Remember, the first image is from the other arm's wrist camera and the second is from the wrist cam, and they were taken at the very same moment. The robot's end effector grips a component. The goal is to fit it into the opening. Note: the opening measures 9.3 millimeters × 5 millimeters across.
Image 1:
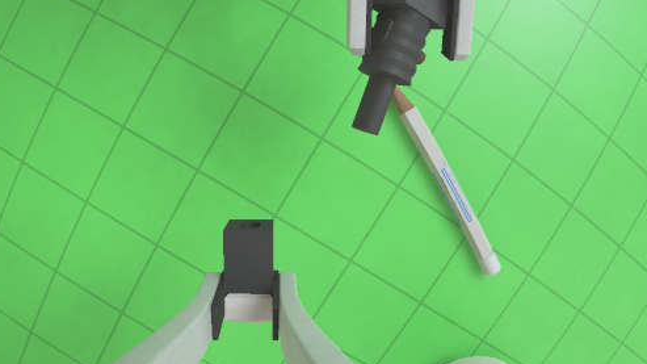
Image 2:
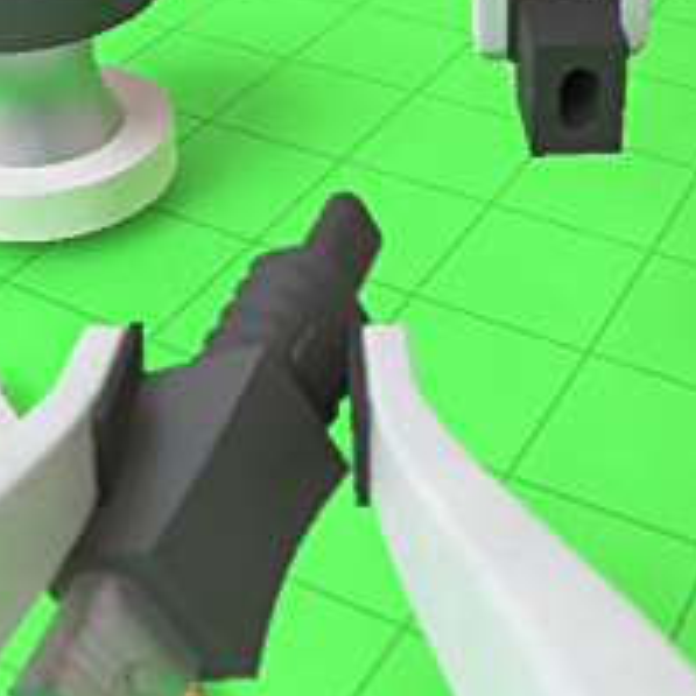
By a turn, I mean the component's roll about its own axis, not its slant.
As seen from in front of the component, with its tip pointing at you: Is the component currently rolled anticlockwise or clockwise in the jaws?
clockwise

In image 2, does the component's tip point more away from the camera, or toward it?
away

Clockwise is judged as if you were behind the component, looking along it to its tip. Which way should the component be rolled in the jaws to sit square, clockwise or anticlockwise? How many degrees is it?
clockwise, 31°
